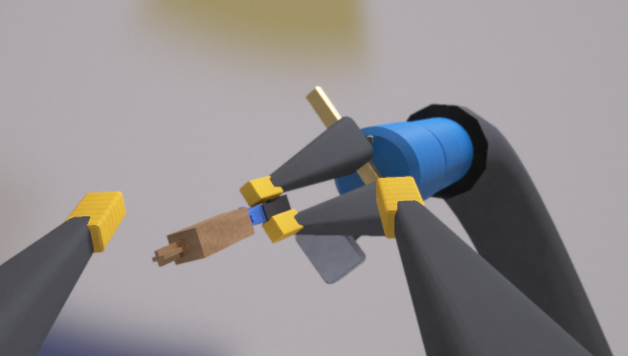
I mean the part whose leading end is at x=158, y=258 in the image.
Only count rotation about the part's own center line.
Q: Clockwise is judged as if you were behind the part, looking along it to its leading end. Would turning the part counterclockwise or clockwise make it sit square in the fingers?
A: Clockwise
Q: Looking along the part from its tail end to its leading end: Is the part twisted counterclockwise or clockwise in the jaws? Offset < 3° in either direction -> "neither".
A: Counterclockwise
